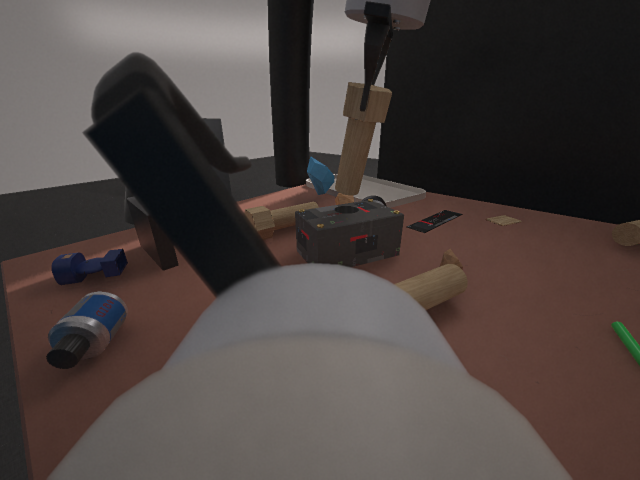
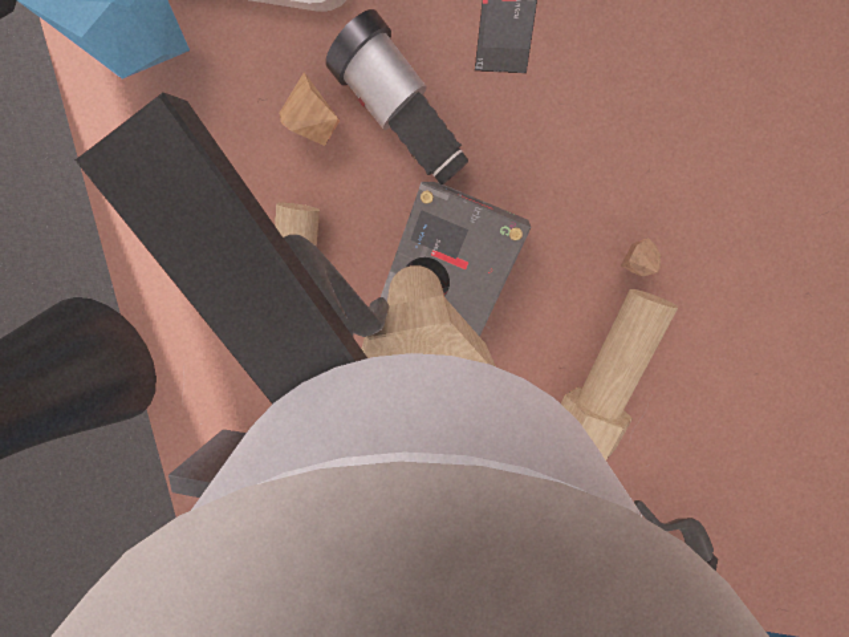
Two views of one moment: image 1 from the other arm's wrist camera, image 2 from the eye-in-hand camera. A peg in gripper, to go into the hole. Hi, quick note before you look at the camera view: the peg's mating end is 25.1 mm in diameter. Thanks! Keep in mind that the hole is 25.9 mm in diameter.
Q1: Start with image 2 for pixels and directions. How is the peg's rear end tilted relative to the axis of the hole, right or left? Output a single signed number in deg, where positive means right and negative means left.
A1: +14

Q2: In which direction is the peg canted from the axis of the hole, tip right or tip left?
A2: left

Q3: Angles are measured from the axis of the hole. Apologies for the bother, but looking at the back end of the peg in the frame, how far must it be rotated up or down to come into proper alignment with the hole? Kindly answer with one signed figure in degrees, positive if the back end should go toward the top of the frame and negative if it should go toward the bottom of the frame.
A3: +2°
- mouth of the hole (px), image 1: [346, 209]
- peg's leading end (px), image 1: [346, 189]
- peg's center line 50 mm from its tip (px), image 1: [357, 140]
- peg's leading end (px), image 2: [415, 291]
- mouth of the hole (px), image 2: [425, 281]
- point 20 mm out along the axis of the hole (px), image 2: [416, 291]
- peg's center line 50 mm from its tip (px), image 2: [418, 330]
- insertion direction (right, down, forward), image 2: [0.20, -0.30, 0.93]
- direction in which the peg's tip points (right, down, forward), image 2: [-0.04, -0.34, 0.94]
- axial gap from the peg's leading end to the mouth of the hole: 21.3 mm
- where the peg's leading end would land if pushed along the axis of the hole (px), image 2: [424, 281]
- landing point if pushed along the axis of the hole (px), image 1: [346, 209]
